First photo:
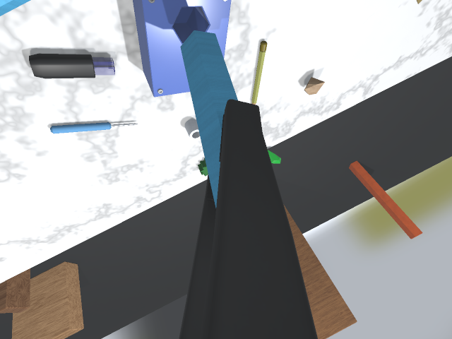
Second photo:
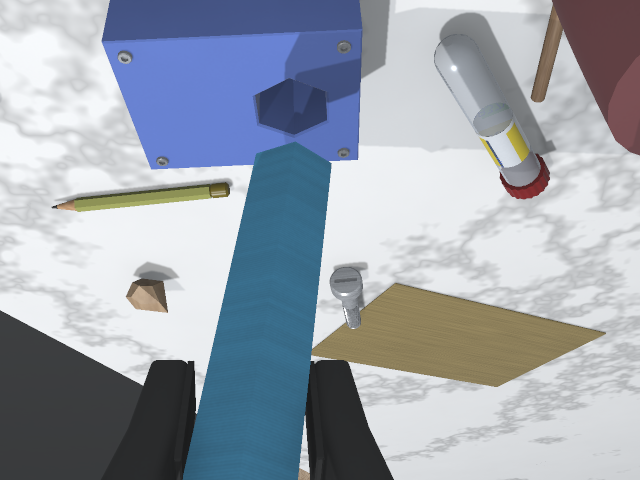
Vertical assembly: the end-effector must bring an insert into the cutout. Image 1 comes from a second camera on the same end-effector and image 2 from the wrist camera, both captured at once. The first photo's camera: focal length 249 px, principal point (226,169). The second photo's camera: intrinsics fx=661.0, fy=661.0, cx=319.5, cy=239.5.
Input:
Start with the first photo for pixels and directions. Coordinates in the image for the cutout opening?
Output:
(191,26)
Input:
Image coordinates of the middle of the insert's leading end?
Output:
(201,49)
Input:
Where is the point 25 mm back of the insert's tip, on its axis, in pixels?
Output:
(208,76)
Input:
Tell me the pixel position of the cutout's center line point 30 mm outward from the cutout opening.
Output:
(207,47)
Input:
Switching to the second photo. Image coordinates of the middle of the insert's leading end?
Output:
(292,174)
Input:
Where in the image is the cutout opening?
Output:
(291,109)
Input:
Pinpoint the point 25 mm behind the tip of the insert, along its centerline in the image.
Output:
(282,235)
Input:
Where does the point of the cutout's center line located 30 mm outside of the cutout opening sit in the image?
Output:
(293,181)
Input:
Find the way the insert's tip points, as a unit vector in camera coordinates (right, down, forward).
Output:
[0.08, -0.74, 0.67]
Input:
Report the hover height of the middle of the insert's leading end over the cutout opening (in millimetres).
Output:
31.1
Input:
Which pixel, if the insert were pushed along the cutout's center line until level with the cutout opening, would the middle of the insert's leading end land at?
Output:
(291,99)
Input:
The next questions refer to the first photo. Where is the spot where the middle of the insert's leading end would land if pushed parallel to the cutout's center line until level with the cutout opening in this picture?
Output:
(185,26)
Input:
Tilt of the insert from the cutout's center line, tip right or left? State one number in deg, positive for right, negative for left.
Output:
11
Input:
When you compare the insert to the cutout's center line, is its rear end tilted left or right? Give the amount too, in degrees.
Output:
11° left
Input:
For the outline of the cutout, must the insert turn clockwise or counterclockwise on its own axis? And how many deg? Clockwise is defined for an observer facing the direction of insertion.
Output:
7° counterclockwise
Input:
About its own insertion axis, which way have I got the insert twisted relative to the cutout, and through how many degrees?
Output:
Clockwise, through 7 degrees.
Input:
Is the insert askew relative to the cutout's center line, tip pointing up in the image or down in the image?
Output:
up
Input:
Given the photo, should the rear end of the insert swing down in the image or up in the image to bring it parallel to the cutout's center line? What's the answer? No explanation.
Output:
up
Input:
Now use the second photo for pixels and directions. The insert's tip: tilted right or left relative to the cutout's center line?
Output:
right
